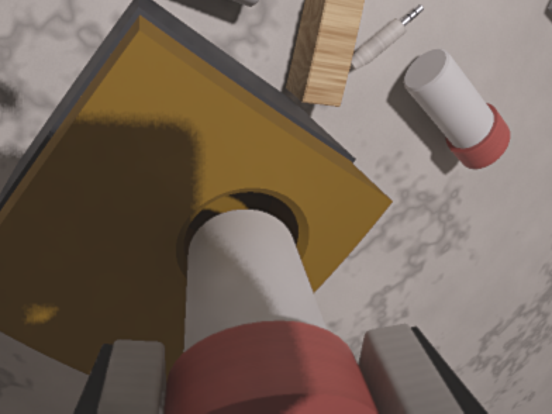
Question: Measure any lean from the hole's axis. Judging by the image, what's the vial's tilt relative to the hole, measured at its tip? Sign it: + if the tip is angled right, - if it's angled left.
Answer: 5°

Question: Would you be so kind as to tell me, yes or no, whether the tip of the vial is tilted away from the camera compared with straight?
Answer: Yes

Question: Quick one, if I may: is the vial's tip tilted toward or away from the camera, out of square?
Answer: Away

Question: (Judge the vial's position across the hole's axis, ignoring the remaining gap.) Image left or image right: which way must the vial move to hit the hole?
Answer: Image right

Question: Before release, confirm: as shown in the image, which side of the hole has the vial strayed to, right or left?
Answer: Left
